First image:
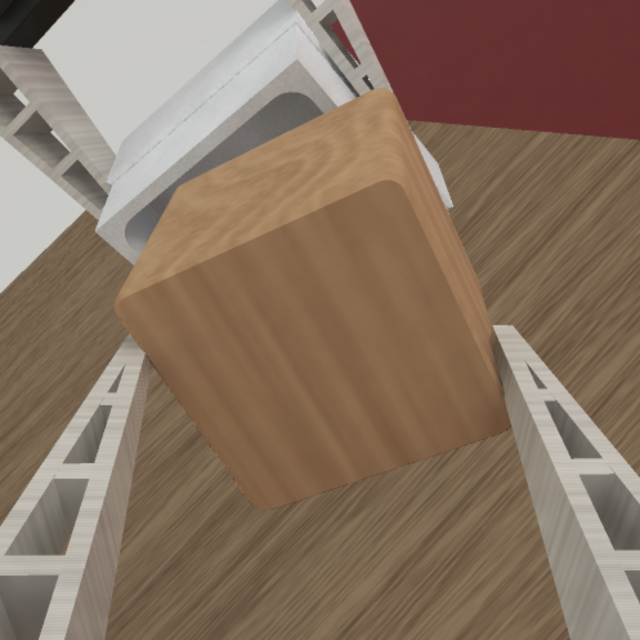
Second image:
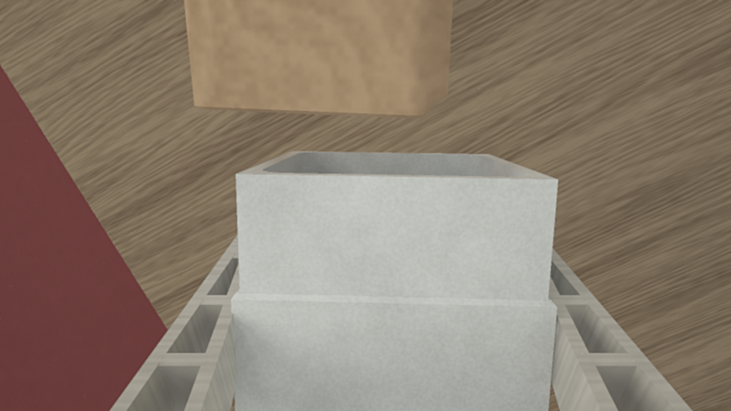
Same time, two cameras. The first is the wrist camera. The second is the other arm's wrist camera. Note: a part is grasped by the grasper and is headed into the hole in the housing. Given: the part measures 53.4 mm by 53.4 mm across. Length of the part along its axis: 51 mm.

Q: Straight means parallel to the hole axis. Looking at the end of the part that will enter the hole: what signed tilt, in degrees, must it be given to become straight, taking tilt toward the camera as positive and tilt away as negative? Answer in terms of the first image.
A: 6°

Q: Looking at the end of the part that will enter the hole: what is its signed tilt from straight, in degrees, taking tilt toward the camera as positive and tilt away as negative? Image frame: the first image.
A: -6°

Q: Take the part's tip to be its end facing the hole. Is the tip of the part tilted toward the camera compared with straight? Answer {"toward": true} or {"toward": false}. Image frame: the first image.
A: {"toward": false}

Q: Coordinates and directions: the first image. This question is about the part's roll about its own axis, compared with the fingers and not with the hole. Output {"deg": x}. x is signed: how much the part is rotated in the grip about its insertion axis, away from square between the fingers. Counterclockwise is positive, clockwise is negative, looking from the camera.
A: {"deg": 27}

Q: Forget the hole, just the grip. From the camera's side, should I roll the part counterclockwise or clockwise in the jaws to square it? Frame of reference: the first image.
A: clockwise

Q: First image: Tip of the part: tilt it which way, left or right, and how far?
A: 5° to the left

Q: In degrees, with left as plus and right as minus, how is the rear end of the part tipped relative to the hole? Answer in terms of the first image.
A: +5°

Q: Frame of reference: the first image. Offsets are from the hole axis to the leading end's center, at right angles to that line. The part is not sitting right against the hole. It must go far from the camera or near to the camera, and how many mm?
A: Far from the camera, by 10 mm.

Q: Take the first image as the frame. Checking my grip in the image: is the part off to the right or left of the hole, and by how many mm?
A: Right, 11 mm

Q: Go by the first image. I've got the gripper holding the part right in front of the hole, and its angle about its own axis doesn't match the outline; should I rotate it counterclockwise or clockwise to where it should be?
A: Rotate it 12° counterclockwise.
